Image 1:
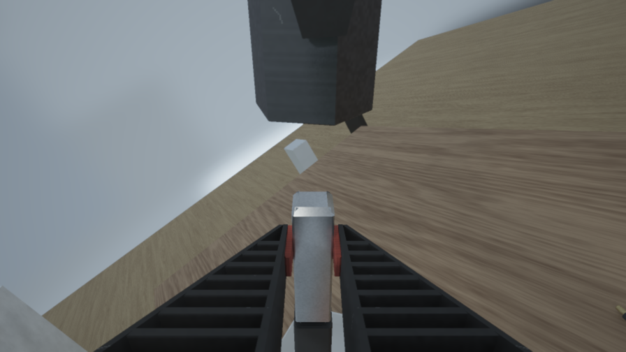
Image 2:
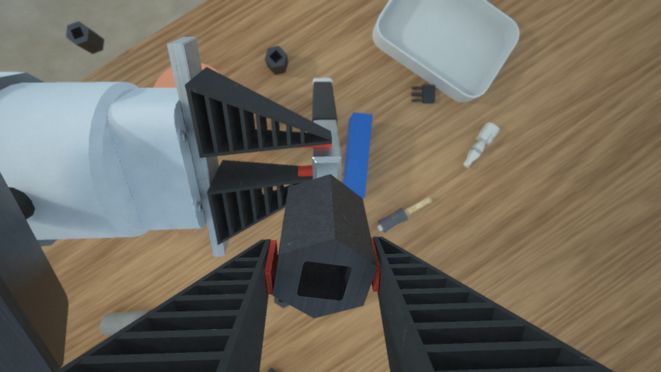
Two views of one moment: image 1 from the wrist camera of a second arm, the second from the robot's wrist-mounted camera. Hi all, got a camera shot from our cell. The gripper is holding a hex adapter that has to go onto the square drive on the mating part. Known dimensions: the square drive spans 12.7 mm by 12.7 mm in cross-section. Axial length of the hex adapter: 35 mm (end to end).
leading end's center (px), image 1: x=312, y=107
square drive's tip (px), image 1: x=312, y=199
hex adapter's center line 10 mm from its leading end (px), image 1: x=312, y=66
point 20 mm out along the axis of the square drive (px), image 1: x=312, y=137
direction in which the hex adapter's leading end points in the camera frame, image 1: [0.00, 0.88, 0.47]
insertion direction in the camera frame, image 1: [0.00, 0.88, 0.47]
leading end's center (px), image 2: x=322, y=210
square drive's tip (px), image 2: x=327, y=171
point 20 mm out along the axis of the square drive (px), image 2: x=328, y=196
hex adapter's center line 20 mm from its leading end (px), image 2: x=322, y=246
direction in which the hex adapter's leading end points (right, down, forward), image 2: [-0.03, -0.51, 0.86]
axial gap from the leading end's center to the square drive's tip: 29.4 mm
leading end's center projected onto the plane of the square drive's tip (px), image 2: x=321, y=171
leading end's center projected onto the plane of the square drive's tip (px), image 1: x=312, y=203

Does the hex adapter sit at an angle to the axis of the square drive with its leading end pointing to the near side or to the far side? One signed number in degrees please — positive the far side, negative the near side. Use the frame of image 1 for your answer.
0

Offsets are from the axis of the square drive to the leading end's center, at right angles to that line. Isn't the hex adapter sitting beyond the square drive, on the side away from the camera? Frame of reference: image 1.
No

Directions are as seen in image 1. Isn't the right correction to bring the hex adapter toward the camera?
No

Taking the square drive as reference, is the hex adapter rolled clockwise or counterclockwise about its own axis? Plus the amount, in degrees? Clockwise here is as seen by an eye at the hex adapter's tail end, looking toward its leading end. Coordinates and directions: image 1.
clockwise, 12°

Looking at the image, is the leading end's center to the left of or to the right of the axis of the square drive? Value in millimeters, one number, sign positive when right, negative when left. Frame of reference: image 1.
-0.2

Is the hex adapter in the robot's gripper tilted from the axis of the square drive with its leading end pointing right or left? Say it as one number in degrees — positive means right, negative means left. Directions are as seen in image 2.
0
